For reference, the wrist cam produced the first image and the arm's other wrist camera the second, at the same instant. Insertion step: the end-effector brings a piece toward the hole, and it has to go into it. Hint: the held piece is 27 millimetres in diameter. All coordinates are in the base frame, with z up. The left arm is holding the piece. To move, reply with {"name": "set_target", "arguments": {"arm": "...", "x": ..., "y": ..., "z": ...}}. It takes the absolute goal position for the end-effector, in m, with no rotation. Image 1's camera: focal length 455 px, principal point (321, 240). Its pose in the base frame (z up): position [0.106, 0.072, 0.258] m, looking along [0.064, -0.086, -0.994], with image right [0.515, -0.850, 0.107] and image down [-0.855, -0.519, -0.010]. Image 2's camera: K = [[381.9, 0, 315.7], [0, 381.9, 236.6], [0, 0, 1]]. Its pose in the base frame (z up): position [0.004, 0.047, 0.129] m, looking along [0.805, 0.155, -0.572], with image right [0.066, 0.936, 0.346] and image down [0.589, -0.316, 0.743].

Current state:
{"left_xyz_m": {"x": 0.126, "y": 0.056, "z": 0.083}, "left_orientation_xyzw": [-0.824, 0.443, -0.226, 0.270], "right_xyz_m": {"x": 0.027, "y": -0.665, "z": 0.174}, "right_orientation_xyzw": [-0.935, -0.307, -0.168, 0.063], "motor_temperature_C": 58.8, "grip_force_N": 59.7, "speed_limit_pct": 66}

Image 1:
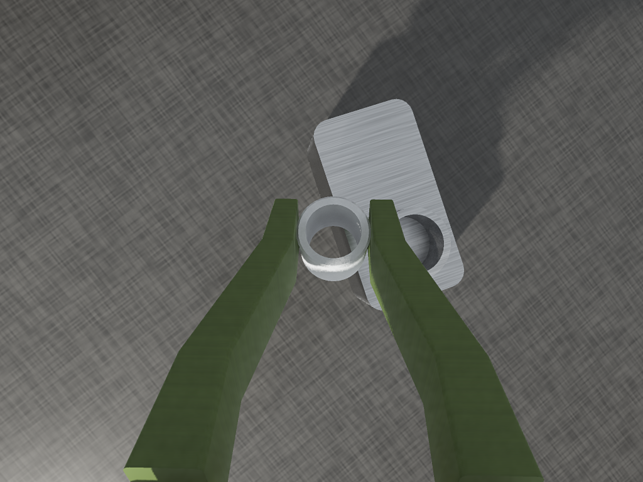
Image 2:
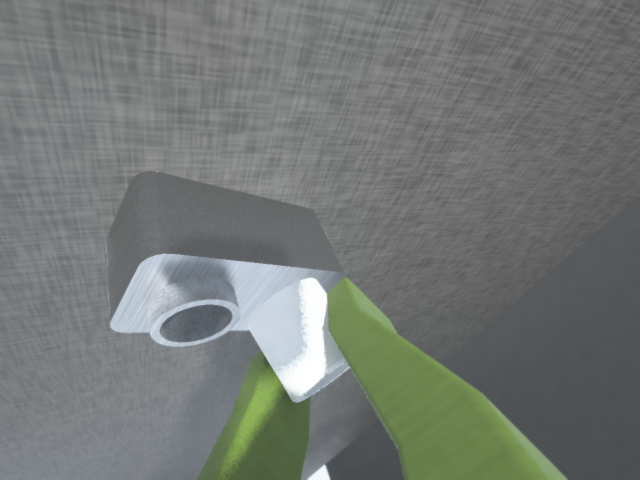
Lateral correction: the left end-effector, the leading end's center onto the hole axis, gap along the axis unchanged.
{"name": "set_target", "arguments": {"arm": "left", "x": 0.149, "y": 0.022, "z": 0.083}}

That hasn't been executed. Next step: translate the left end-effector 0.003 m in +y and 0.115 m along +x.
{"name": "set_target", "arguments": {"arm": "left", "x": 0.241, "y": 0.059, "z": 0.083}}
